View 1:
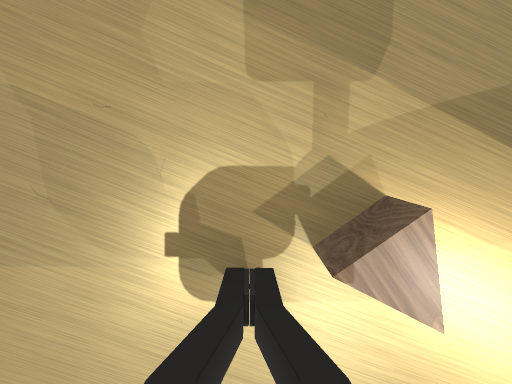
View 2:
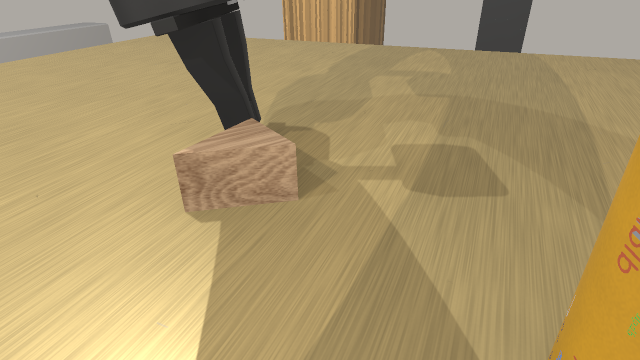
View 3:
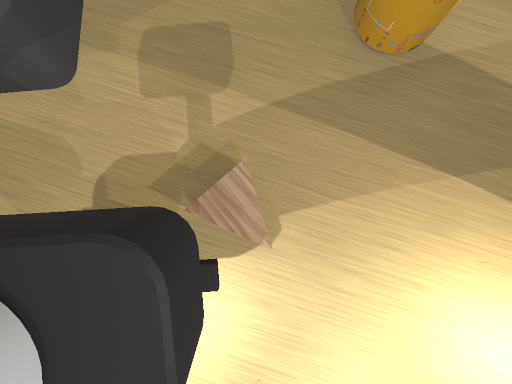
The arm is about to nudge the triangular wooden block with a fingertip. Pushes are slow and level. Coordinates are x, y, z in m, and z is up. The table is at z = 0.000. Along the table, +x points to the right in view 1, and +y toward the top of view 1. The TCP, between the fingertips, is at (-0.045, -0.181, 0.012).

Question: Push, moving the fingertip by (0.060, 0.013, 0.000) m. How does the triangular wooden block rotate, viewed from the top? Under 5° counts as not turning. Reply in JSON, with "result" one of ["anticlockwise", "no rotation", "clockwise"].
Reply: {"result": "clockwise"}

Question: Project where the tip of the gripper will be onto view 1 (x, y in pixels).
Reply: (381, 255)

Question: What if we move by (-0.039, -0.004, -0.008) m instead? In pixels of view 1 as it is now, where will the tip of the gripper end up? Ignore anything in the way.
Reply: (171, 282)

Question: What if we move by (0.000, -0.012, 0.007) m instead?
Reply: (249, 318)
